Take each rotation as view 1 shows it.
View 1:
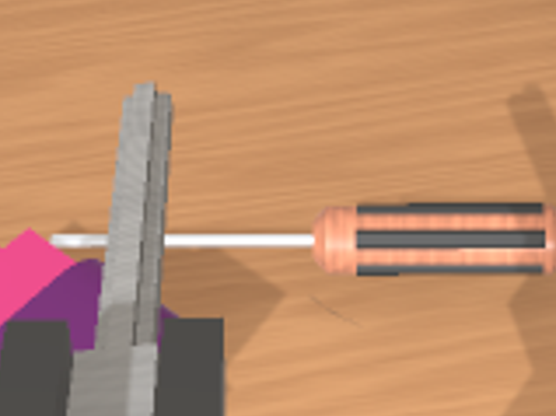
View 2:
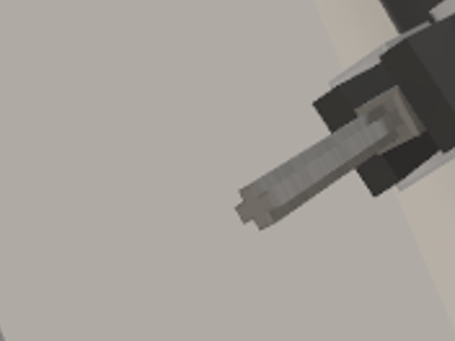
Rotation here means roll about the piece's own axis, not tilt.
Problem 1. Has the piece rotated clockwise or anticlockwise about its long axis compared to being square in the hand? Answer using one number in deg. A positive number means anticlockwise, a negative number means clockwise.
7
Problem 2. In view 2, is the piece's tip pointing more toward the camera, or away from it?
toward
